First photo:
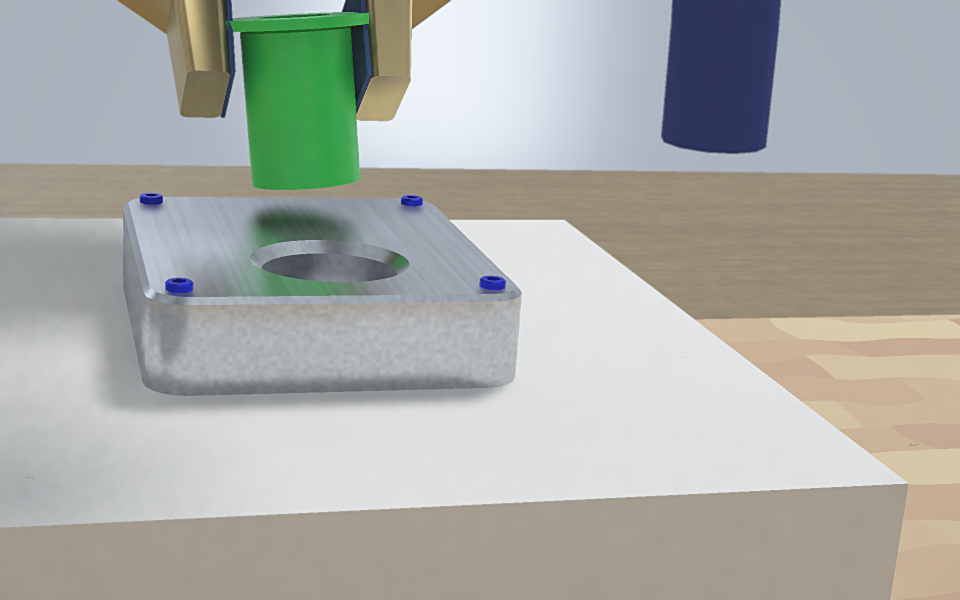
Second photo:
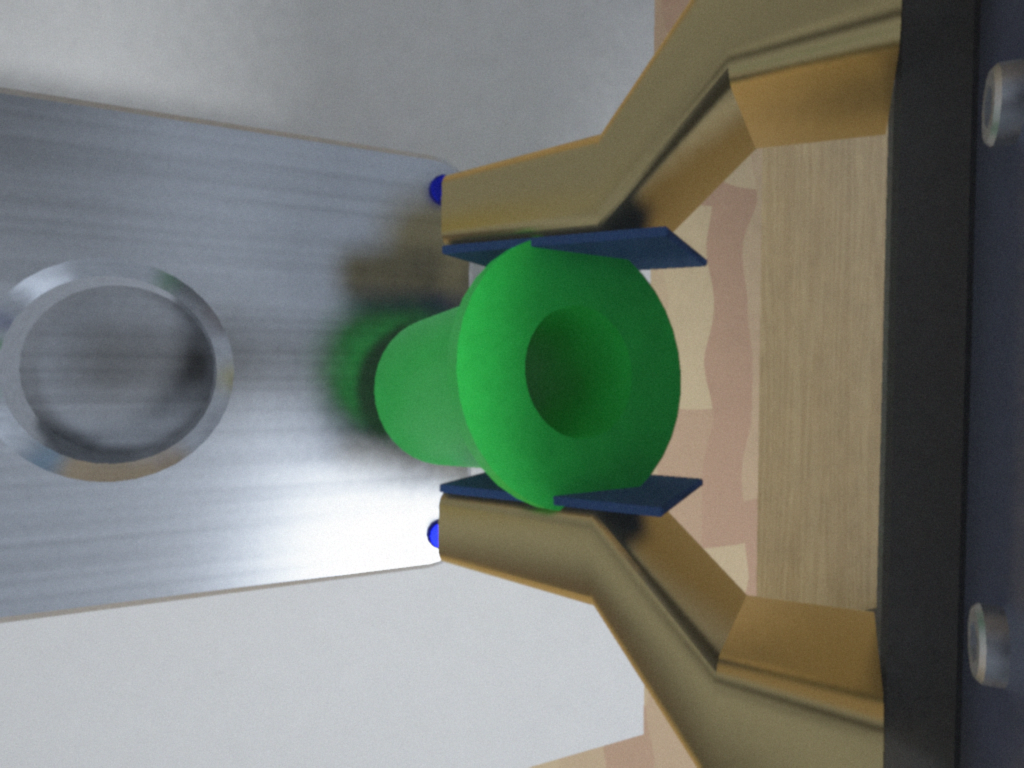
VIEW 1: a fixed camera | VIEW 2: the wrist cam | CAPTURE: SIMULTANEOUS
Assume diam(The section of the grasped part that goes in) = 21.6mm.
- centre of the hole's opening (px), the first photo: (330, 260)
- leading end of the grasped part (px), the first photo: (306, 181)
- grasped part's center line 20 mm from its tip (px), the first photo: (299, 81)
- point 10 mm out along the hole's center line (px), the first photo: (332, 204)
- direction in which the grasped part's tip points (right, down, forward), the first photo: [0.05, 0.98, 0.22]
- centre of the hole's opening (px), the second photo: (112, 370)
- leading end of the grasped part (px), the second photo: (445, 390)
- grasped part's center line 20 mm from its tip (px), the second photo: (517, 380)
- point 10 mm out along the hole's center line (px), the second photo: (103, 371)
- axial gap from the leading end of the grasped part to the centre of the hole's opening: 4.6 mm
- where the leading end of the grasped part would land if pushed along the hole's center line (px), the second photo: (434, 389)
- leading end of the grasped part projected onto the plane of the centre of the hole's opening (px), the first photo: (305, 204)
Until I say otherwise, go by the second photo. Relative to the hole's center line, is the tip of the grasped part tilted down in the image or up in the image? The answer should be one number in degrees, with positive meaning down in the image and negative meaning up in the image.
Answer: +5
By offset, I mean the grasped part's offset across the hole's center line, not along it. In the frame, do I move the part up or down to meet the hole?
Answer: up
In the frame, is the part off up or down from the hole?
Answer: down
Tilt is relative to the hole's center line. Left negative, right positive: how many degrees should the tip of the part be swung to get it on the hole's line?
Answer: 6°
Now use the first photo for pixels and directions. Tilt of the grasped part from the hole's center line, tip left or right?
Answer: right
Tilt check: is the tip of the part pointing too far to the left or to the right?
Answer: right
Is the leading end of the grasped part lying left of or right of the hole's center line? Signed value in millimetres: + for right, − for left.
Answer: -5.1
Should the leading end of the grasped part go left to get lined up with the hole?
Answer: no
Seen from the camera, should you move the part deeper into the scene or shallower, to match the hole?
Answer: Shallower
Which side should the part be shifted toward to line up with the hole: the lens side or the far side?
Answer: the lens side
